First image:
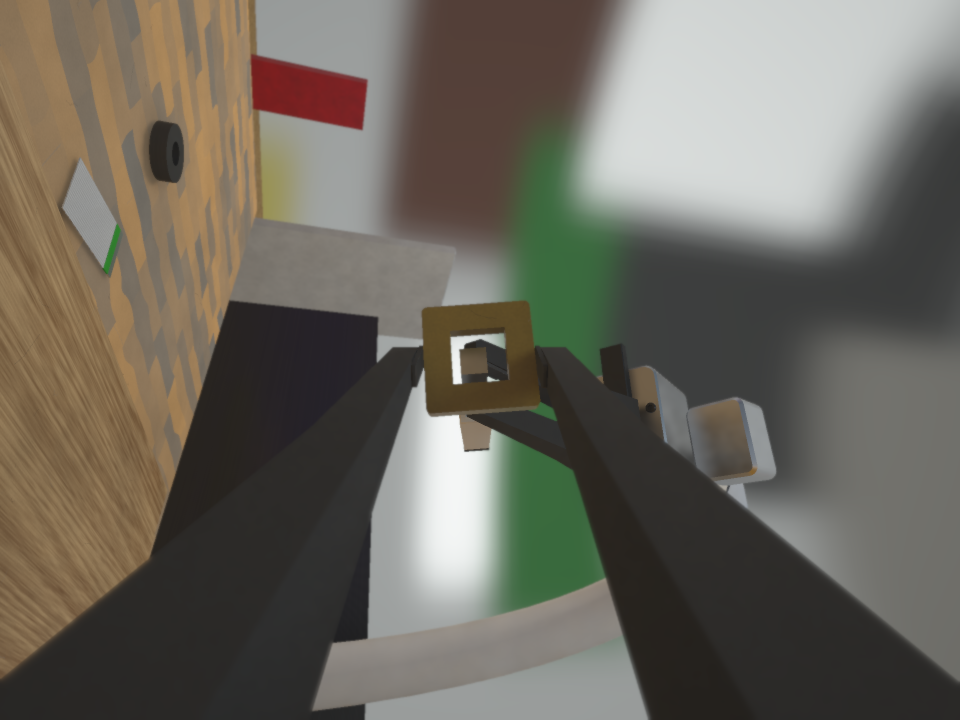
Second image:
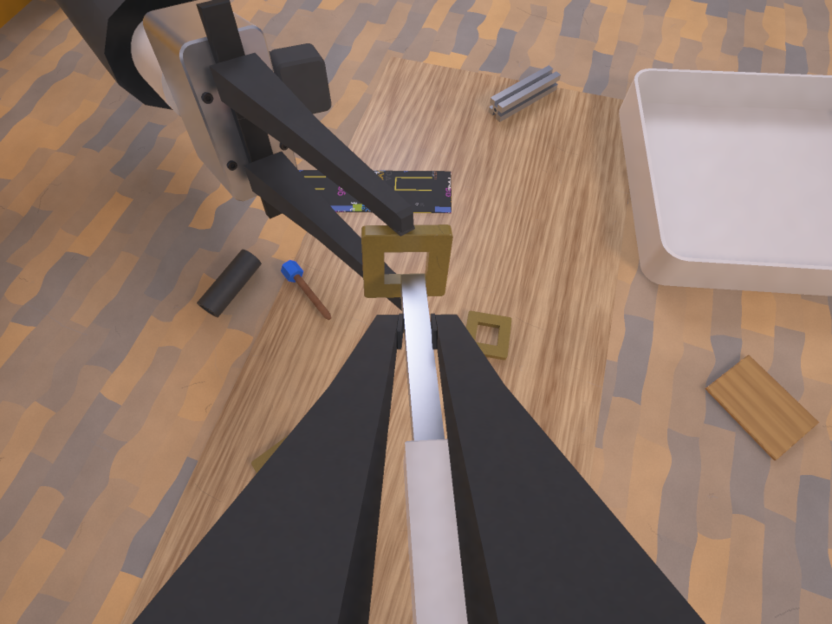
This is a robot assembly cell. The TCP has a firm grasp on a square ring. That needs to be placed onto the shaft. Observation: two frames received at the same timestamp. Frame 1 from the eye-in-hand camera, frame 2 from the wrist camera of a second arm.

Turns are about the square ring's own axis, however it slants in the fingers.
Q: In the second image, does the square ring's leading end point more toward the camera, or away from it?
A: toward
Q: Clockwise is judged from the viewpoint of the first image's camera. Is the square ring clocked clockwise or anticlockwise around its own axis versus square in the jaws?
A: anticlockwise
